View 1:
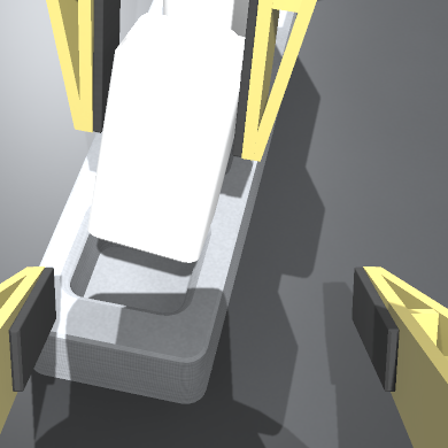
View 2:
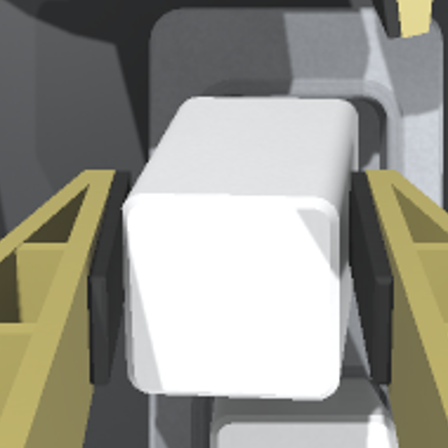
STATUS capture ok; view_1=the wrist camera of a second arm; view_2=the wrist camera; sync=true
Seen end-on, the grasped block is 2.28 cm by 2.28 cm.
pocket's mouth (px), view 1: (137, 254)
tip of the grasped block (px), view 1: (152, 223)
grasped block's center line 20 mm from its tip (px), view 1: (170, 138)
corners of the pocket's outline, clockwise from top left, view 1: (98, 202), (205, 221), (179, 310), (64, 288)
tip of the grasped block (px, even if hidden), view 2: (269, 182)
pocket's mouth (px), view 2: (297, 185)
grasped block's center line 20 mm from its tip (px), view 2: (251, 236)
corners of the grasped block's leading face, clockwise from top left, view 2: (185, 102), (351, 104), (351, 260), (190, 256)
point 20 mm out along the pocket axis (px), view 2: (303, 187)
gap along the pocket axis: 0.0120 m
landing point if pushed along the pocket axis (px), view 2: (267, 181)
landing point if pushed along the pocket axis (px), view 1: (154, 259)
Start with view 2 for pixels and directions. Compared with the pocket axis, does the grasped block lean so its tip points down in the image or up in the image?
up
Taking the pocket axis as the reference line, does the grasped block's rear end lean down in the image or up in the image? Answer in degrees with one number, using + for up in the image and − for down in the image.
-18
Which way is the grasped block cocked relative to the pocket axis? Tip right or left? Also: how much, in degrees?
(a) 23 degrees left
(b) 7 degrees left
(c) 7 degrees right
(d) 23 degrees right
c
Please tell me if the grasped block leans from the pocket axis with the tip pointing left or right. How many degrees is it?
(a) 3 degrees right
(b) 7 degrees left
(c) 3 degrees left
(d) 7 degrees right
d
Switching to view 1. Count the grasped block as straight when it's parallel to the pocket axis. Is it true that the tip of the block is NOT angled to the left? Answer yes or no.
no
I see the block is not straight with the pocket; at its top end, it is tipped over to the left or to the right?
It is tipped to the right.
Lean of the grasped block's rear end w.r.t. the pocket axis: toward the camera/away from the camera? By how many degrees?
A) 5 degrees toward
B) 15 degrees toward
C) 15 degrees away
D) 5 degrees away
C
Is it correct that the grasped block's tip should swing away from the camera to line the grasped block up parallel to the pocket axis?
yes
